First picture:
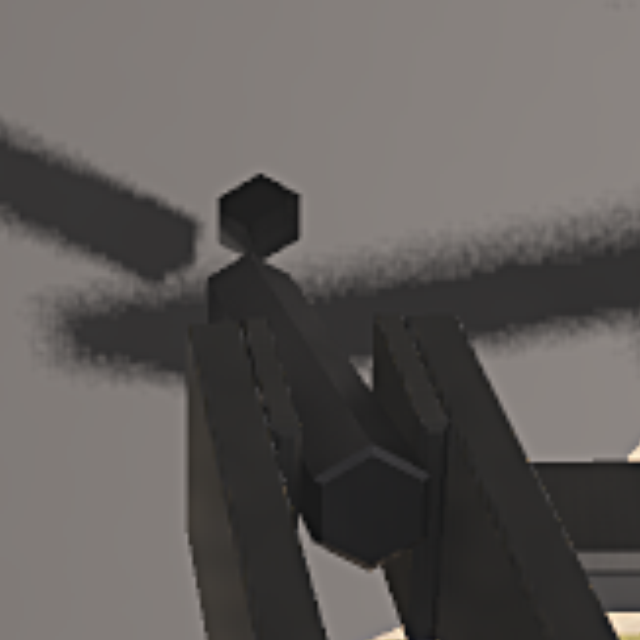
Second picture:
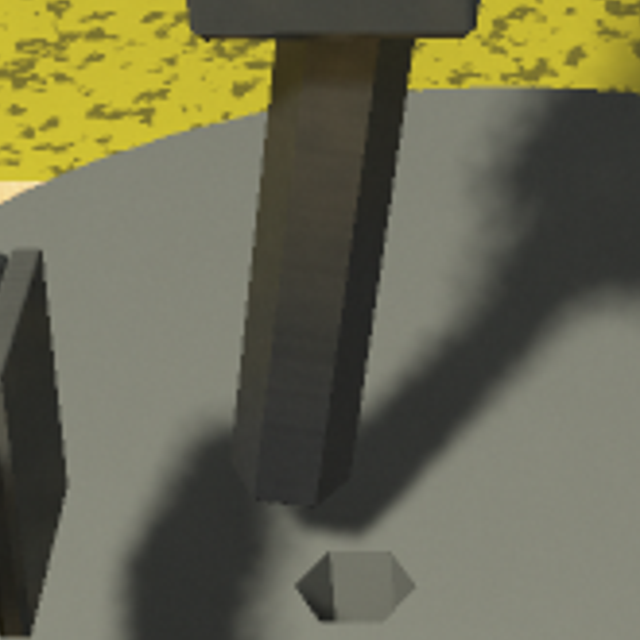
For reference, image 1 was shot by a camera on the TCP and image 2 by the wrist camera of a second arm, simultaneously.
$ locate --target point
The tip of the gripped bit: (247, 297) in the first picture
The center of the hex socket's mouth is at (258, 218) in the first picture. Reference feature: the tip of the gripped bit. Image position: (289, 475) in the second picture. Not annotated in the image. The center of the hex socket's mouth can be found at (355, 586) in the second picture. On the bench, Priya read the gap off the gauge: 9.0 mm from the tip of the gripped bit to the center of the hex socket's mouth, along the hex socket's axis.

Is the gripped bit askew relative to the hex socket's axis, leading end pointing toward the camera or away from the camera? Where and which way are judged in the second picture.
Away

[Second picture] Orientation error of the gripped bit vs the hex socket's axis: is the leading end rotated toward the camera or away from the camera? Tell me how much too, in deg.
2° away

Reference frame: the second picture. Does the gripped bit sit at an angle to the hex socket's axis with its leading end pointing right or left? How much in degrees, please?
10° left

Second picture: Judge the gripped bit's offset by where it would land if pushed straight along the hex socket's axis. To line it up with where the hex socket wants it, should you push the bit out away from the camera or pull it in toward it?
Pull in
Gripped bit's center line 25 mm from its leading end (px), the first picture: (284, 360)
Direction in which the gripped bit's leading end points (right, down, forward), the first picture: [0.02, -0.30, 0.95]
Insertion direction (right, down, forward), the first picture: [0.03, -0.46, 0.89]
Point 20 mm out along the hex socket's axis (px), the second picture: (338, 370)
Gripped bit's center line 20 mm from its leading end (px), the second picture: (317, 253)
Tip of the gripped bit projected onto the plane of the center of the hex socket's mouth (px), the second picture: (298, 568)
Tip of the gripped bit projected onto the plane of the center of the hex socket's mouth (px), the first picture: (237, 263)
